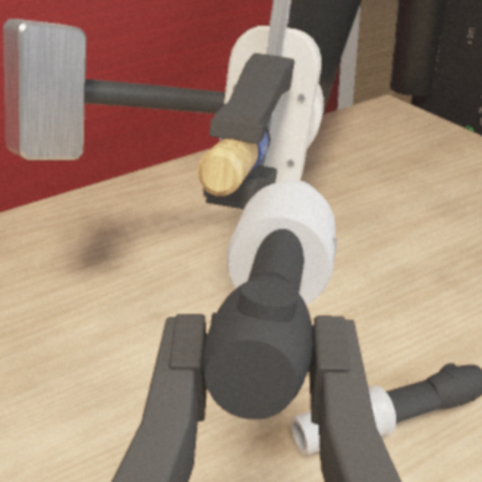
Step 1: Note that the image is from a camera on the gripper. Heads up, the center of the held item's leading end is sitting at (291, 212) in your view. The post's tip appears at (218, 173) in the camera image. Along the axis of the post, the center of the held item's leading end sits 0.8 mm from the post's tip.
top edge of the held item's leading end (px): (292, 179)
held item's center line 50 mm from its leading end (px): (279, 261)
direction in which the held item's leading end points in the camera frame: [0.15, -0.49, 0.86]
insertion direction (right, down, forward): [0.16, -0.44, 0.88]
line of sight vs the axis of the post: 14°
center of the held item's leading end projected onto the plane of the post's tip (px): (291, 212)
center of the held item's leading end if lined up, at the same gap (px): (218, 174)
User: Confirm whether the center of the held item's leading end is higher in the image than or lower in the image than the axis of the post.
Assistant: lower
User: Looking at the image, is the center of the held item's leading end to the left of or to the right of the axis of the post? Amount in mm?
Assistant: right, 27 mm
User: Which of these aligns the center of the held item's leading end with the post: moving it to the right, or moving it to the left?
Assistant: left
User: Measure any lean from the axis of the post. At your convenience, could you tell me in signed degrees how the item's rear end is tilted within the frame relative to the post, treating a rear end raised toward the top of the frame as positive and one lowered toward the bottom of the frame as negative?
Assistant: -3°
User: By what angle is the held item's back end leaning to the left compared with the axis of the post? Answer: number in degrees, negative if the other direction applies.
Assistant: 0
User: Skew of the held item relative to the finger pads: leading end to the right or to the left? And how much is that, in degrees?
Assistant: right, 6°
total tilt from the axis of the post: 3°
